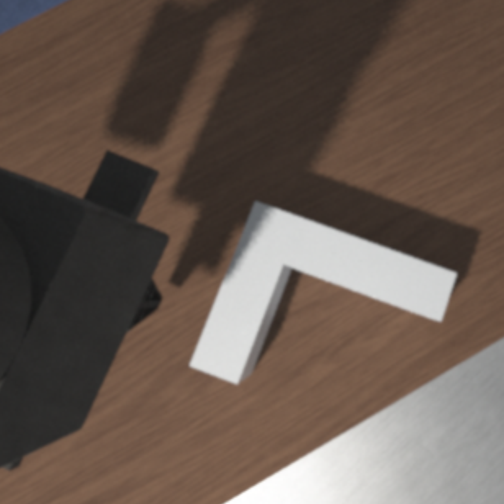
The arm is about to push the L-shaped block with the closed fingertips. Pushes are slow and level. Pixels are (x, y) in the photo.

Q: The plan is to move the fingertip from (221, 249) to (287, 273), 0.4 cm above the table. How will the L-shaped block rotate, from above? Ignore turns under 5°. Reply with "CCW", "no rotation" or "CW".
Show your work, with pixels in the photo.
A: In the photo, it goes mostly right.
The center of mass is at (310, 280).
The push's line passes through the center of mass.
Pushing right, through the center of mass, slides it with almost no turn.
Answer: no rotation
